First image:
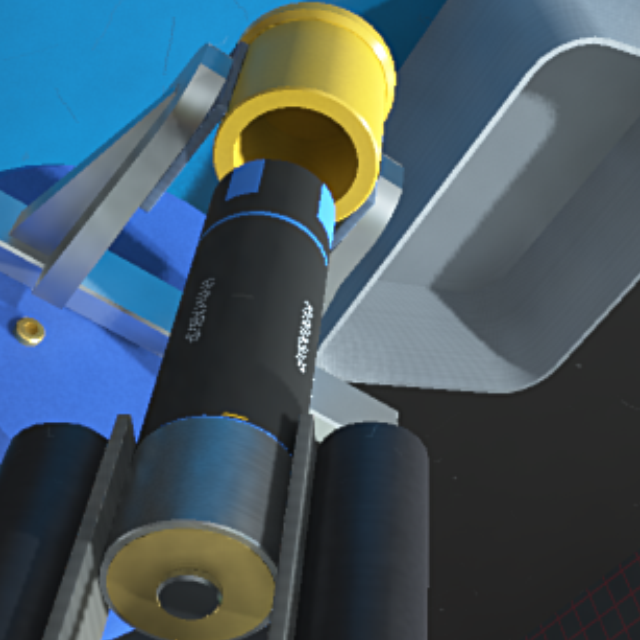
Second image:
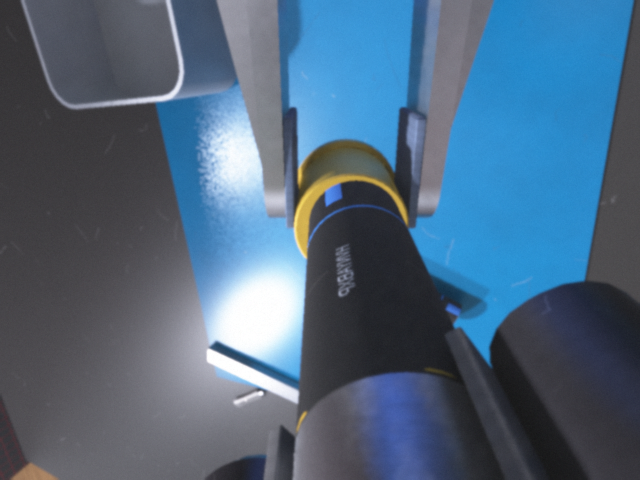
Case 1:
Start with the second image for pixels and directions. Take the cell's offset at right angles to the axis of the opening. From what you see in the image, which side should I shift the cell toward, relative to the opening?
The left
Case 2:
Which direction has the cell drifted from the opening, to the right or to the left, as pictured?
It has drifted to the right.
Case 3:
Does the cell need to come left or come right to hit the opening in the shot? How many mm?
Left, 0.8 mm
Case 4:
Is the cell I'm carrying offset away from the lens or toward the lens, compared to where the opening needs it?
It's offset toward the lens.
